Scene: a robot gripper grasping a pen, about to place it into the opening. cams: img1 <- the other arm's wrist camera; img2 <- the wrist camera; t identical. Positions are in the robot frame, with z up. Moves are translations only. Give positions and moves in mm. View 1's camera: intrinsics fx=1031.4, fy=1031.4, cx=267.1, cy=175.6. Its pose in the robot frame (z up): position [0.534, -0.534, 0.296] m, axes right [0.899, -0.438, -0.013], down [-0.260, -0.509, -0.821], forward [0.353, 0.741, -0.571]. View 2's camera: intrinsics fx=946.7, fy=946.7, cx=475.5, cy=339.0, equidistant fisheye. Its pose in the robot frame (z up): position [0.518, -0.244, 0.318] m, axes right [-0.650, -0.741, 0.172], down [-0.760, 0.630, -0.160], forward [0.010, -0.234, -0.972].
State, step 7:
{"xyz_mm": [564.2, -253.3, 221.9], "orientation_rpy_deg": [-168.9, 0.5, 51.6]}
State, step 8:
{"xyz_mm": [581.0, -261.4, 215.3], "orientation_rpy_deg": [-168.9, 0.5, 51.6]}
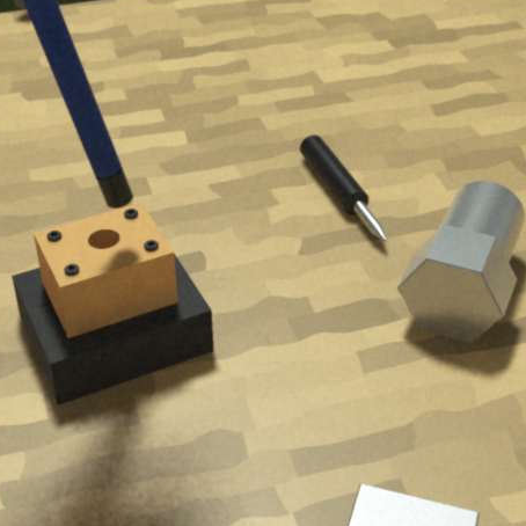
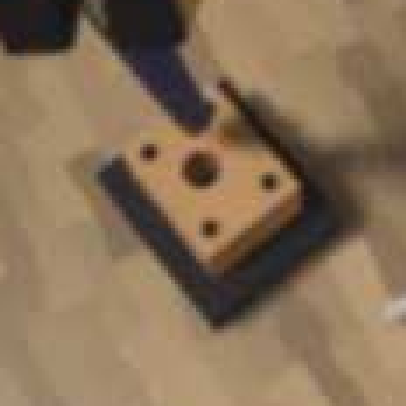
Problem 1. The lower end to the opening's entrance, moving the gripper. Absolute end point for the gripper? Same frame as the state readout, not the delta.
[575.2, -257.0, 199.7]
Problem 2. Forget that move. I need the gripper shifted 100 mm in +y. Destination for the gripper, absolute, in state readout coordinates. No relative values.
[581.0, -161.4, 215.3]
